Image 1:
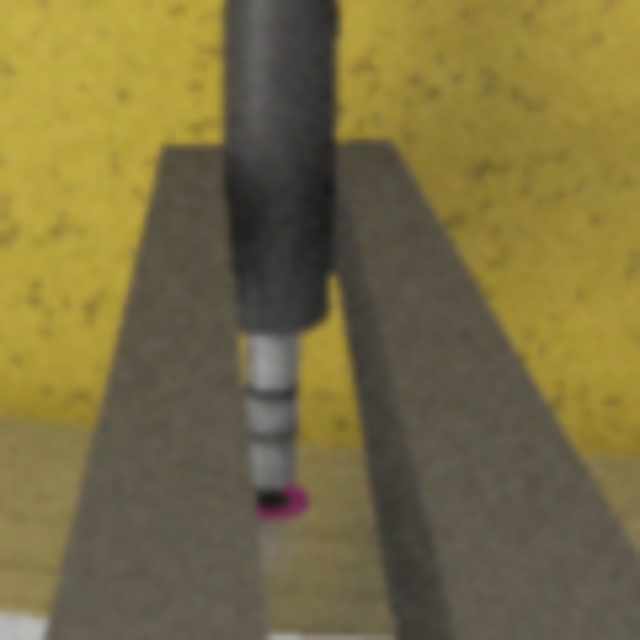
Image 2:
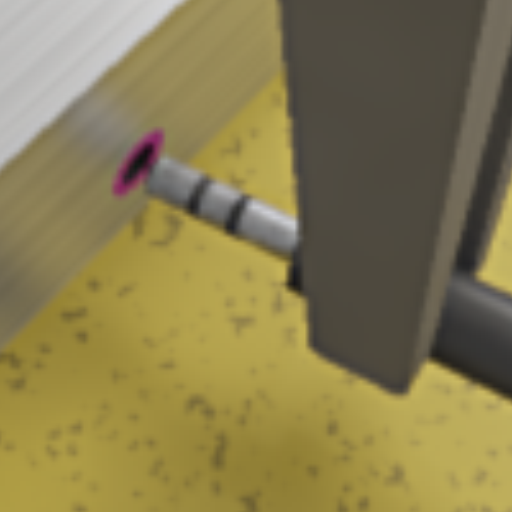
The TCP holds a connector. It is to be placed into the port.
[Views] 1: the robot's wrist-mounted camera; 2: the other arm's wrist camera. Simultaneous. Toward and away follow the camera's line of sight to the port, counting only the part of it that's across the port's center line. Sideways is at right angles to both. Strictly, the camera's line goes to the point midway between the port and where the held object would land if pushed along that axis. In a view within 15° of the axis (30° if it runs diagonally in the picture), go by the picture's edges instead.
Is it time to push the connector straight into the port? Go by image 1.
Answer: No. Tilt the connector's tail end 6° to the right and 7° further from the camera, pivoting on its tip. Then push it straight in.
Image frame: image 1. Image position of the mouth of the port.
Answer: (261, 496)
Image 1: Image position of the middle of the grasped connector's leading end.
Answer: (269, 480)
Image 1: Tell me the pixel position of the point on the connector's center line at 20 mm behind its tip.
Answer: (276, 230)
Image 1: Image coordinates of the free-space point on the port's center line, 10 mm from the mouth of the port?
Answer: (283, 371)
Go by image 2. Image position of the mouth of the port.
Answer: (138, 162)
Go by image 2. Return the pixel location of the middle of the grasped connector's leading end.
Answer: (152, 173)
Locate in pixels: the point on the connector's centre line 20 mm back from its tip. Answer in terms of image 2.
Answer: (377, 282)
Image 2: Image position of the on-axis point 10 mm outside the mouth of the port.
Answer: (237, 234)
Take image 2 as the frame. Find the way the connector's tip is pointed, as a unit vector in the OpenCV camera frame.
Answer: [-0.83, -0.34, 0.44]
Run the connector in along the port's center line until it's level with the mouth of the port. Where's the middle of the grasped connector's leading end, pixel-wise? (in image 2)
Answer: (136, 162)
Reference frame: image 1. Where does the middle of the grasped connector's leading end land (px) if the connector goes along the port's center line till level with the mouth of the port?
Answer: (265, 499)
